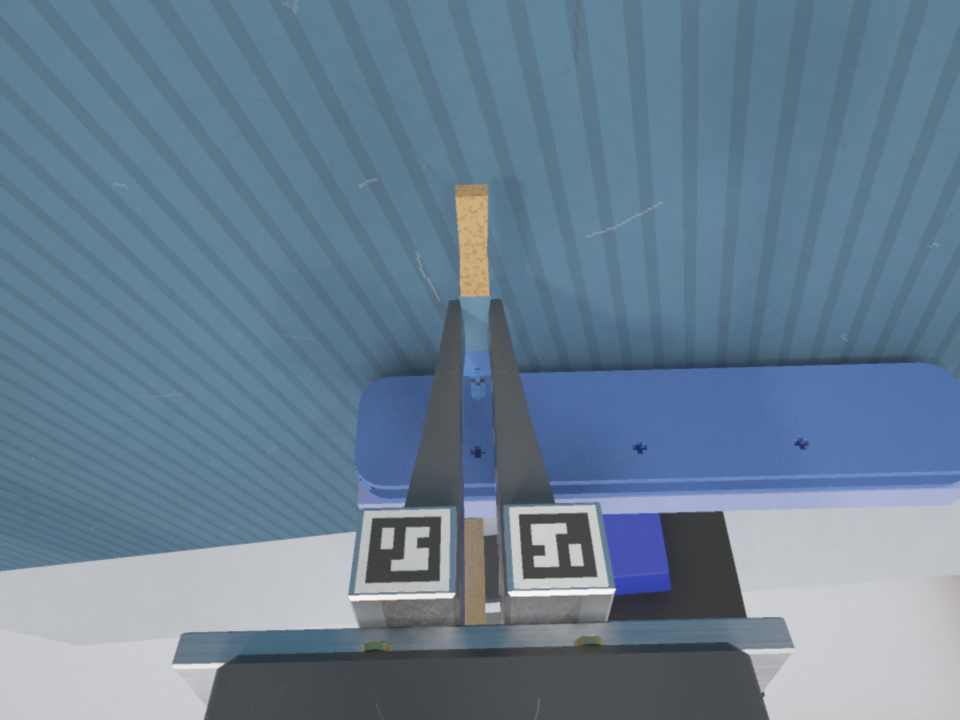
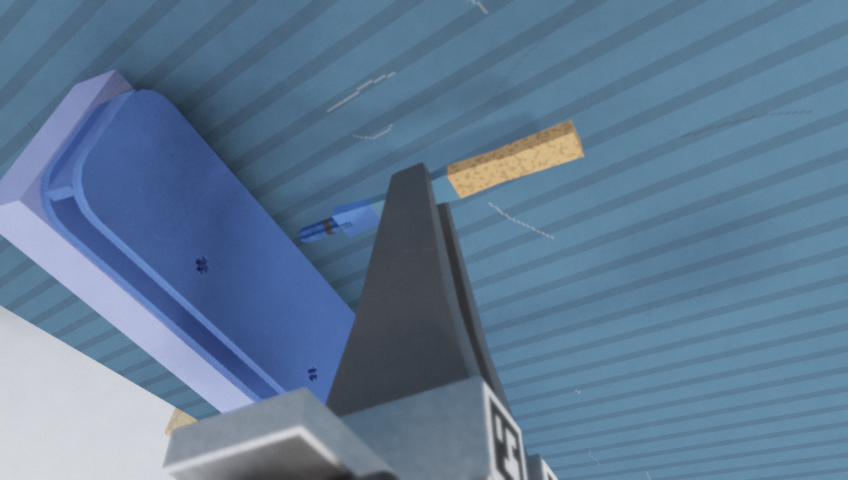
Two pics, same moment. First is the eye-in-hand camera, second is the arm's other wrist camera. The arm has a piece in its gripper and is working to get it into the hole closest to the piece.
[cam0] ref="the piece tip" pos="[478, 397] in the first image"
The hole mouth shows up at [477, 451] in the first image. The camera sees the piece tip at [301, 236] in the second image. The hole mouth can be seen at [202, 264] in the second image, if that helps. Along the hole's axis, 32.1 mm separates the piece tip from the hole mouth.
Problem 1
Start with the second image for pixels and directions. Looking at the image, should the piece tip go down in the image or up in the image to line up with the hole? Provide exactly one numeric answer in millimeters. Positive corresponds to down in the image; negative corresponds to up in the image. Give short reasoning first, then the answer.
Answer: Tip at [301, 236], hole at [202, 264]
Gap along the axis ≈ 32.1 mm
Pushed straight in, it lands at [209, 255]
Its miss has a component of 7.5 px up in the image
Scale that way ≈ 3.61 px/mm
Offset = 7.5 / 3.61 = 2.1 mm
Answer: 2.1
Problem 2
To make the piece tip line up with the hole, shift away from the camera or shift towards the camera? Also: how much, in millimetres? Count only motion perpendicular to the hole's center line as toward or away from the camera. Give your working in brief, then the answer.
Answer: The second image: tip at [301, 236], hole at [202, 264]
The first image: tip at [478, 397], hole at [477, 451]
Let g be the gap along the axis, d the offset away from the second image's camera, and s the offset downward in the second image
s ≈ -2.1 mm
In the second image it looks 25.5 mm out along the axis: 0.72 g + 0.69 d = 25.5
In the first image it looks 0.7 mm across the axis (right is positive): 0.69 d + 0.73 s = 0.7
Solving: g = 32.3 mm, d = 3.2 mm
Answer: Towards, 3.2 mm
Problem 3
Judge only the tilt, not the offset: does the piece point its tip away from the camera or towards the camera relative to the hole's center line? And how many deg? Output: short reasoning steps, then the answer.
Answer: If it were straight, the piece would be seen about 54° from end-on
It's seen about 62° from end-on
Its rear end leans 62 - 54 = 8° away from the camera, so its tip points towards the camera
Answer: Towards, 8 deg
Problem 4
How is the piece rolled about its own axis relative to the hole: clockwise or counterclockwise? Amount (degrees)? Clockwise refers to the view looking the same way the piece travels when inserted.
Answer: 0 deg
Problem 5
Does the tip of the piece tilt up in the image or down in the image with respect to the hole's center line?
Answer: Down
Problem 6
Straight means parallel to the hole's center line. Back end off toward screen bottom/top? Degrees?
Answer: Toward screen top, 7°
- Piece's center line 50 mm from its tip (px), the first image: [474, 272]
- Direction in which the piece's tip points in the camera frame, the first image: [0.02, 0.69, 0.73]
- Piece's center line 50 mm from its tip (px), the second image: [478, 173]
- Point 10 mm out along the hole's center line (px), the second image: [230, 259]
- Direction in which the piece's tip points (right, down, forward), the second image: [-0.89, 0.30, 0.33]
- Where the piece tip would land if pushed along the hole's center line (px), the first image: [479, 441]
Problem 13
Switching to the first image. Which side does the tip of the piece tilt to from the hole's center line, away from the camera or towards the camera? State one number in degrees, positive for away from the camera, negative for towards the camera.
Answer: -11
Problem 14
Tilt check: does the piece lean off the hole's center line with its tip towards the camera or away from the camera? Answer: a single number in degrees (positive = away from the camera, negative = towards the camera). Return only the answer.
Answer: -11
